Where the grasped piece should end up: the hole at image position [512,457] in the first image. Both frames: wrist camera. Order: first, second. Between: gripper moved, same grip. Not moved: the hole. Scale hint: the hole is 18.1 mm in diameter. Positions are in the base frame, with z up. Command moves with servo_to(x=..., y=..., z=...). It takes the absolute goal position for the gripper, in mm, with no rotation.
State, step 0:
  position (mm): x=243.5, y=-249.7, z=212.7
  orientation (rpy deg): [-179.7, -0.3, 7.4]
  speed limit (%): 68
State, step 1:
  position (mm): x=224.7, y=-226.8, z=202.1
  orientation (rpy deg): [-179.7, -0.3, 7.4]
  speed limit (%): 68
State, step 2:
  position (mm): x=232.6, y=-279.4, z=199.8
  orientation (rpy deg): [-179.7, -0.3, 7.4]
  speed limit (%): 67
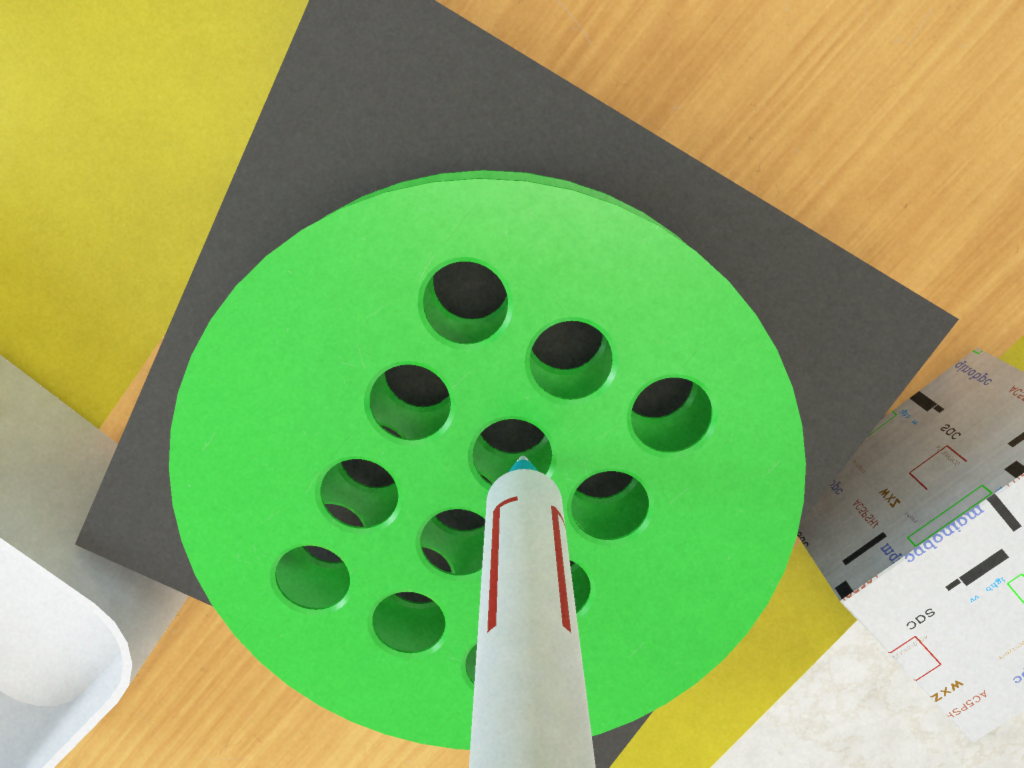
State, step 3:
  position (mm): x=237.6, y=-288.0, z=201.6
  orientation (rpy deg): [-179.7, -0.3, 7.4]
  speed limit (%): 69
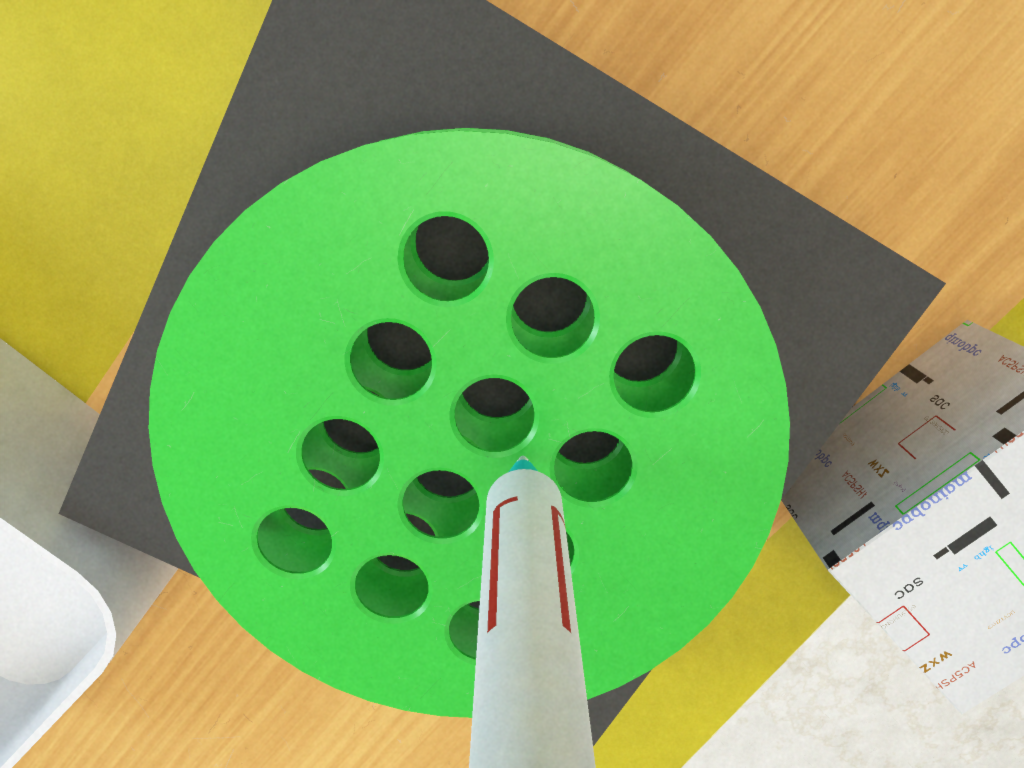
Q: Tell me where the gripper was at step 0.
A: x=243.5, y=-249.7, z=212.7
